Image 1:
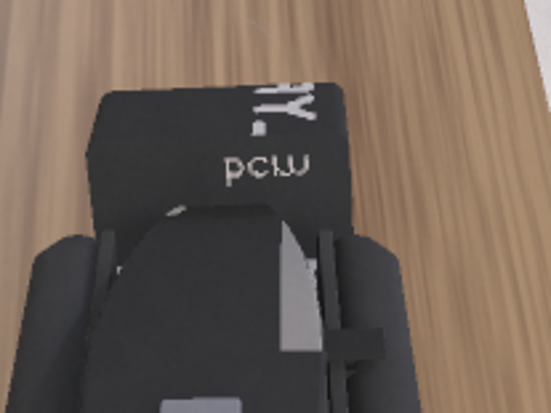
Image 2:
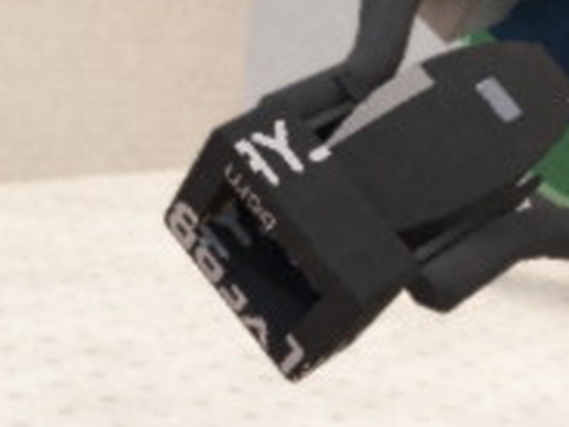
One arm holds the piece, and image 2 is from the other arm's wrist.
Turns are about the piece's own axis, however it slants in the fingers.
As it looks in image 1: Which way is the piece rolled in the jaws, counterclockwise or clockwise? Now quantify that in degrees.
4° counterclockwise
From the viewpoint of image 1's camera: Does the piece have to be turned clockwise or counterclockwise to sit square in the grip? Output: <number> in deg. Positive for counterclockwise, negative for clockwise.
-4
